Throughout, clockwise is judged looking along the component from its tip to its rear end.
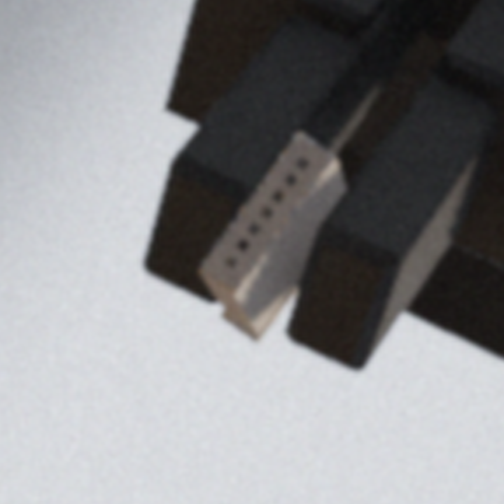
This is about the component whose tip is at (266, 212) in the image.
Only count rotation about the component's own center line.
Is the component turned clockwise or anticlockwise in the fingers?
clockwise
